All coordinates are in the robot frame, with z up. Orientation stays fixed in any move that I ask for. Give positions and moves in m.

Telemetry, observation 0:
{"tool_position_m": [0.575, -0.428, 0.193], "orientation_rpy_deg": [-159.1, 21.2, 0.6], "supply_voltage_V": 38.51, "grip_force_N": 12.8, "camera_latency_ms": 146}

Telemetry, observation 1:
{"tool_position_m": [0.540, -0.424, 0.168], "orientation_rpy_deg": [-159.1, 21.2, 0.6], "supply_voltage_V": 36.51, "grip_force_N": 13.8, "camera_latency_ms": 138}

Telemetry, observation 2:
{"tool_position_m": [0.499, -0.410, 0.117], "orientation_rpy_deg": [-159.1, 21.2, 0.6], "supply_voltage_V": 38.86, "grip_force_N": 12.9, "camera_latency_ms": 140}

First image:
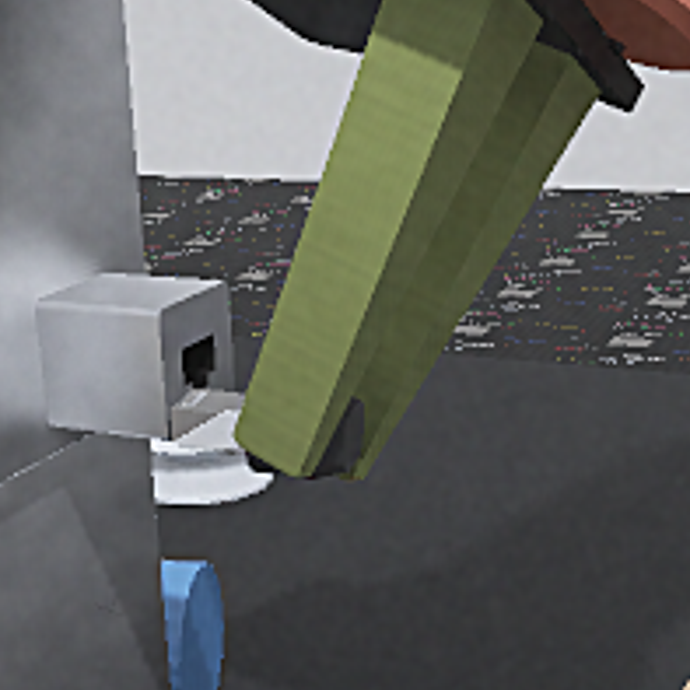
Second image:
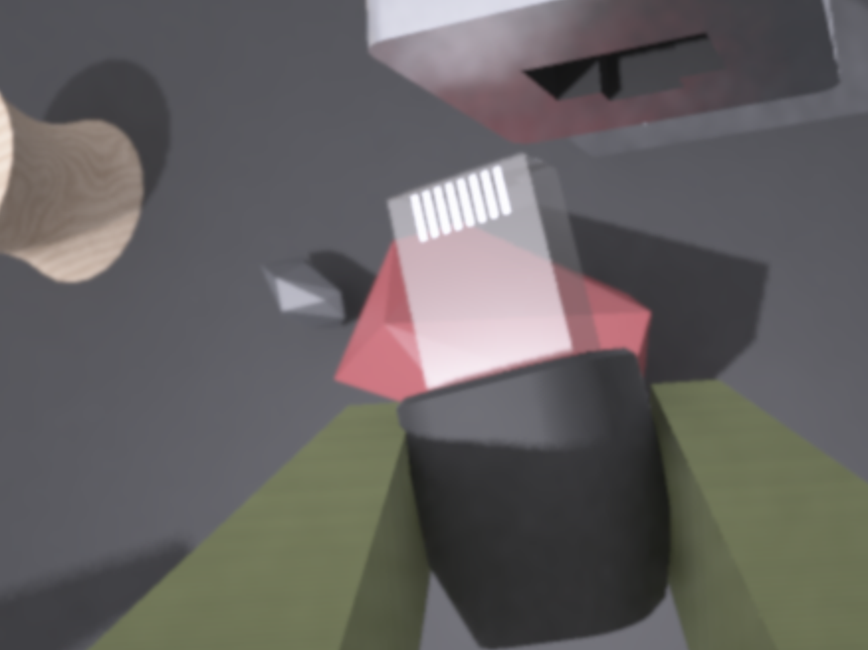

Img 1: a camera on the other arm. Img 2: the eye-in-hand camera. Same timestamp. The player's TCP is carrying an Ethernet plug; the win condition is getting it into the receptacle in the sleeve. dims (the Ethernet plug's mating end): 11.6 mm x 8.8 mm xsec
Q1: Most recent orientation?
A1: [-159.1, 21.2, 0.6]
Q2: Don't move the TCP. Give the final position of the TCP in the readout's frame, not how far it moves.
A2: [0.499, -0.410, 0.117]
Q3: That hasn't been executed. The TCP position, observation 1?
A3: [0.540, -0.424, 0.168]
